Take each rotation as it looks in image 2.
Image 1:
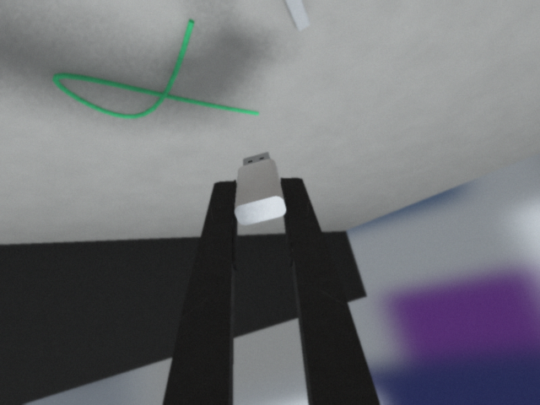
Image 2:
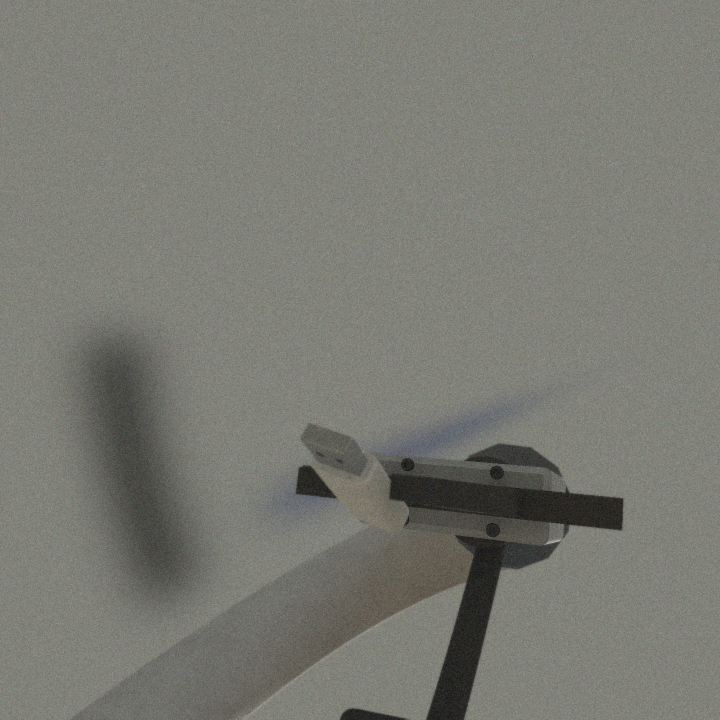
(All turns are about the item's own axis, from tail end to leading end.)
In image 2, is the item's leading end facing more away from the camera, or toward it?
Toward
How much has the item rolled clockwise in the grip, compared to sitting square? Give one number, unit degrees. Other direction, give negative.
+13
